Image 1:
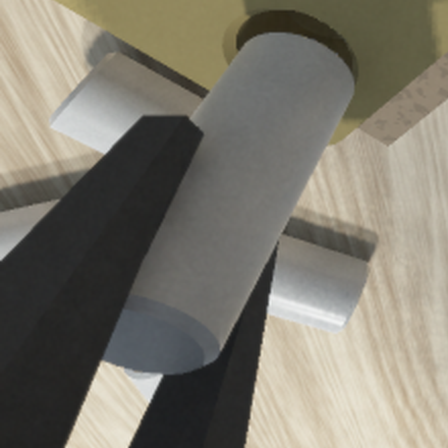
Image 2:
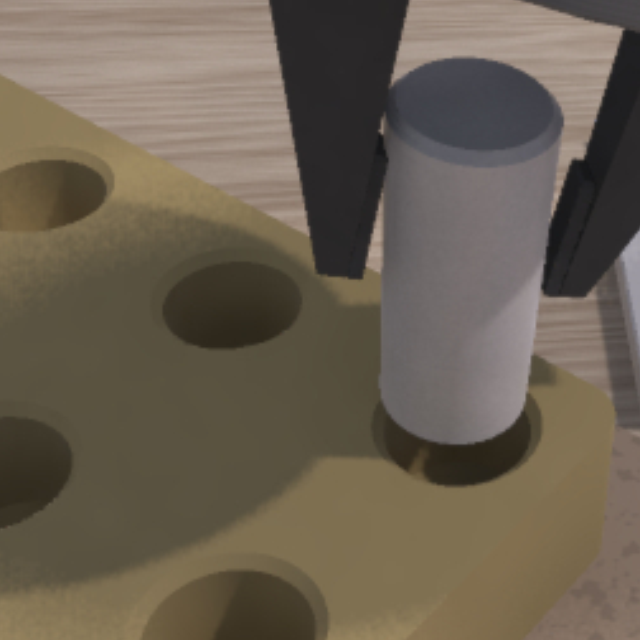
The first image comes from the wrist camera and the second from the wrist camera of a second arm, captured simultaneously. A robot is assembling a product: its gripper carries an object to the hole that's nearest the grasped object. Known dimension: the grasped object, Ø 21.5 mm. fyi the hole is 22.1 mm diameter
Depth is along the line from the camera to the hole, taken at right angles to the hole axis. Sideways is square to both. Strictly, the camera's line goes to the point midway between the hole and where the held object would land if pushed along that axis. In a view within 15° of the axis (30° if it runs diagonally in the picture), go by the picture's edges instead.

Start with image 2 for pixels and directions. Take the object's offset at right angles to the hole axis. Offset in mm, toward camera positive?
-3.0 mm
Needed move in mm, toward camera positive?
3.0 mm
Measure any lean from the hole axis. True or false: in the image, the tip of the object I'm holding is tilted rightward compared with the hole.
False
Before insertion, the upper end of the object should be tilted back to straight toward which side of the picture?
Left
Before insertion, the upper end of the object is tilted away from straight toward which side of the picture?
Right
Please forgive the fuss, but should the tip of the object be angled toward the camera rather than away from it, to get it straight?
Yes
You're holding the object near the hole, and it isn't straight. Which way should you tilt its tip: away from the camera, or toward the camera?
toward
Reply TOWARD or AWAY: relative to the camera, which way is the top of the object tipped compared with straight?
TOWARD
